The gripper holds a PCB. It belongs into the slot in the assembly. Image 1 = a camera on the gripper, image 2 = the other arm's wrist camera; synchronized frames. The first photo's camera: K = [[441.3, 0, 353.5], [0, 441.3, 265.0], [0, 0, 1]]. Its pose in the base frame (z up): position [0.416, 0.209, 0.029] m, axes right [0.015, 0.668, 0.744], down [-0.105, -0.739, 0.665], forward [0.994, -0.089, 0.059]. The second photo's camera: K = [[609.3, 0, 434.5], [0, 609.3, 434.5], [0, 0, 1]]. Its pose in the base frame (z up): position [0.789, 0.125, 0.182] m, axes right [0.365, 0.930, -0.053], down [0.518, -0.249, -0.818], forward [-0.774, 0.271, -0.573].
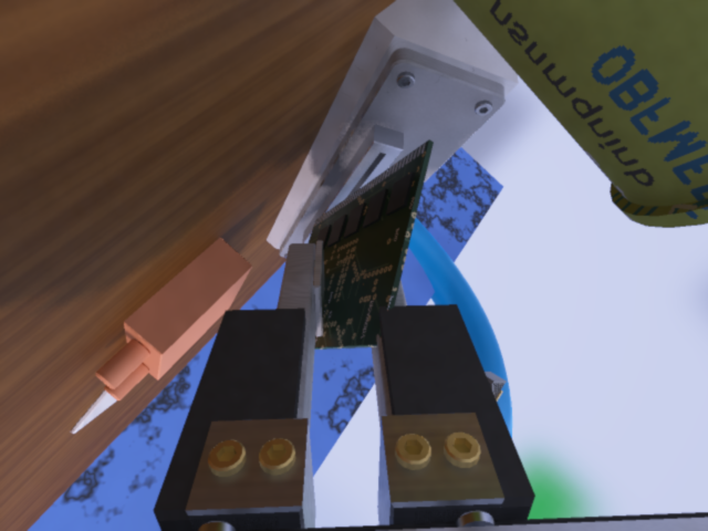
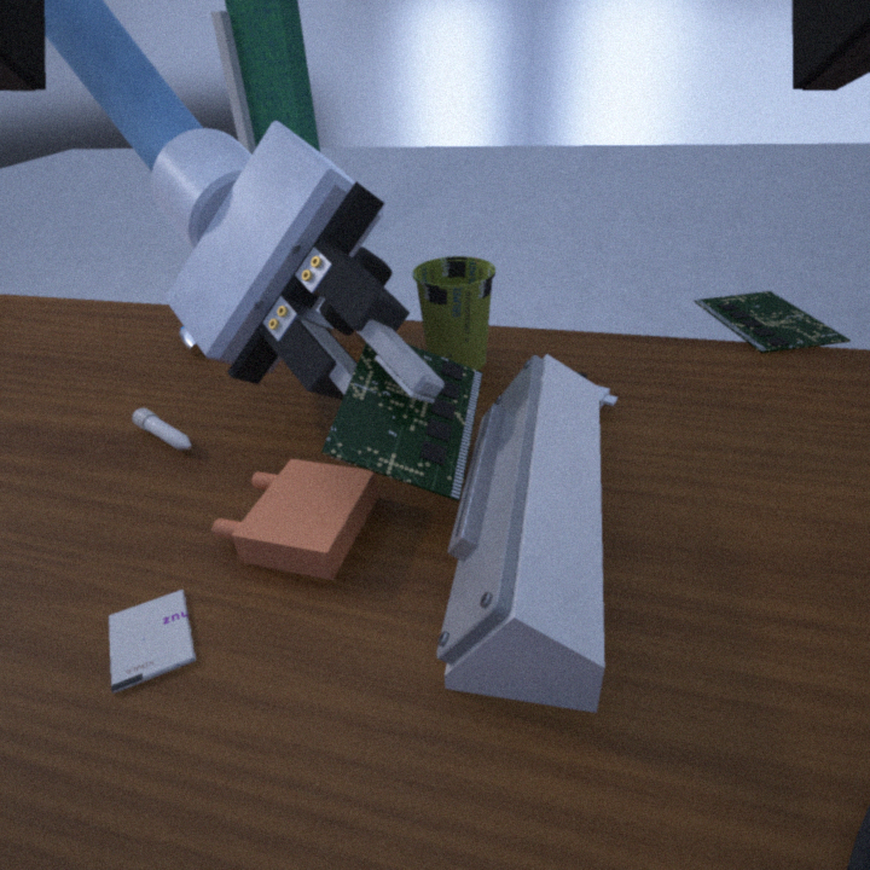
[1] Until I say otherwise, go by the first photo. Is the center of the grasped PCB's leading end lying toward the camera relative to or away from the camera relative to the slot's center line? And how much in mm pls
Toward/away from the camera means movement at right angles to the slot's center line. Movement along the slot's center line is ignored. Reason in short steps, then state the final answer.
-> The first photo: leading end at (361, 189), slot at (341, 207)
The second photo: leading end at (471, 430), slot at (473, 468)
Let g be the gap along the axis, d the offset away from the first photo's camera, and s the offset to the right in the first photo
s ≈ 6.9 mm
In the first photo it looks -7.2 mm out along the axis: 0.88 g + 0.48 d - 0.01 s = -7.2
In the second photo it looks 9.3 mm out along the axis: 0.97 g - 0.21 d - 0.08 s = 9.3
Solving: g = 5.0 mm, d = -24.0 mm
Answer: Toward, 24.0 mm
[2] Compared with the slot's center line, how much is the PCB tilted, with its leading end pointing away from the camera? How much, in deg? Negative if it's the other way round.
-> -2
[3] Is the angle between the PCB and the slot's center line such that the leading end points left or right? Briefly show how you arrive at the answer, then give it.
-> Leading end at (361, 189)
50 mm back along its center line: (323, 320)
If it were straight, that would be at (351, 324)
The difference has a component of 28.3 px left
At about 3.09 px/mm, that's 28.3 / 3.09 = 9.2 mm
Its back end leans asin(9.2 / 50) = 11° that way, so its leading end points right
Answer: Right
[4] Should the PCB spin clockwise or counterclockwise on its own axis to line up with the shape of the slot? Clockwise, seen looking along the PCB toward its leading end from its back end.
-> Counterclockwise
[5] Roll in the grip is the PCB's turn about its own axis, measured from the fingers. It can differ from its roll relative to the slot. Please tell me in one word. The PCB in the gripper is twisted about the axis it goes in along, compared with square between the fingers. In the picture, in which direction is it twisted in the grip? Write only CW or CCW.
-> CW
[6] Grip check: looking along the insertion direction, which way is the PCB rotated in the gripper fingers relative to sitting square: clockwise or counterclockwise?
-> Clockwise
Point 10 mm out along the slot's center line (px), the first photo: (339, 229)
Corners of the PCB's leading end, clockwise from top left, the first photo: (317, 218), (425, 141), (429, 144), (320, 219)
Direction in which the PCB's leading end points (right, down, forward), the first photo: [0.26, -0.91, 0.33]
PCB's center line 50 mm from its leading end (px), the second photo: (369, 392)
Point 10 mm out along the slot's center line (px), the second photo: (453, 456)
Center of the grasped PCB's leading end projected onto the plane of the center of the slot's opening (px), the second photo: (480, 436)
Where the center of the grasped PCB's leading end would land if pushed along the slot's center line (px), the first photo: (362, 177)
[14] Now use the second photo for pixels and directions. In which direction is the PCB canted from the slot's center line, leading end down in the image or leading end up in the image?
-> Up
